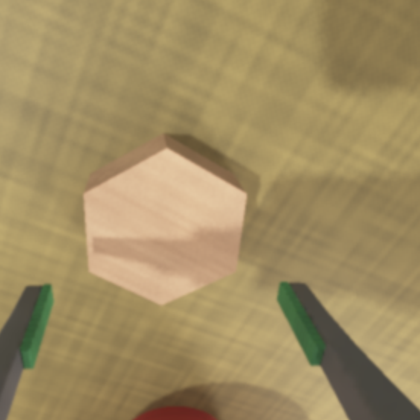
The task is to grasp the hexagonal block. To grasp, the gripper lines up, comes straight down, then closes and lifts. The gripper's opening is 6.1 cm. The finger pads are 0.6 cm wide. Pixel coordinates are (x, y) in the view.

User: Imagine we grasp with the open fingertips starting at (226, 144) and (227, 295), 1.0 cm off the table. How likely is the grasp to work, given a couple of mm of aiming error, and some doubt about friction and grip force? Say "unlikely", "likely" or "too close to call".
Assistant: too close to call
